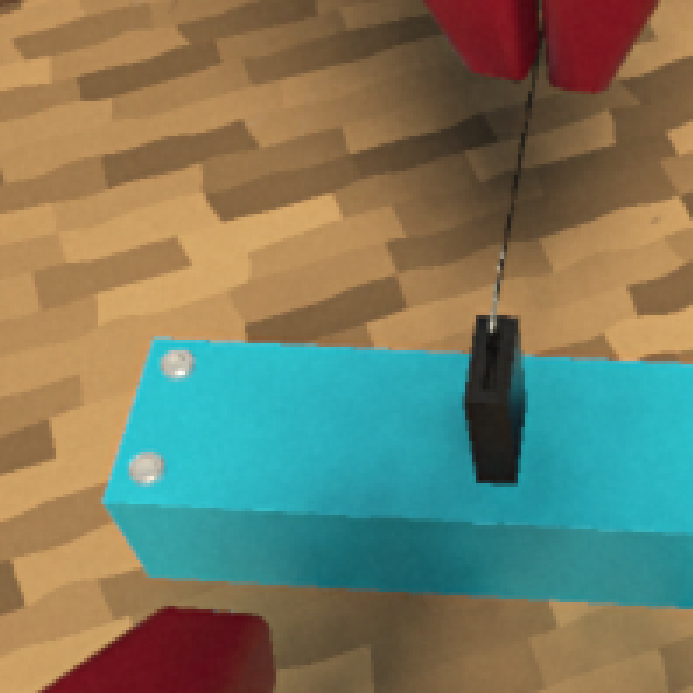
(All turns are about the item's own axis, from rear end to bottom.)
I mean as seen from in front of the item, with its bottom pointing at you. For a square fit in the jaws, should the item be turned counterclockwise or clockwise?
counterclockwise
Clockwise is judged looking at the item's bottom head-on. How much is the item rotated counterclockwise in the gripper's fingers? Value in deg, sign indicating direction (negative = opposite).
-11
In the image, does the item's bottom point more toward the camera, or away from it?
away
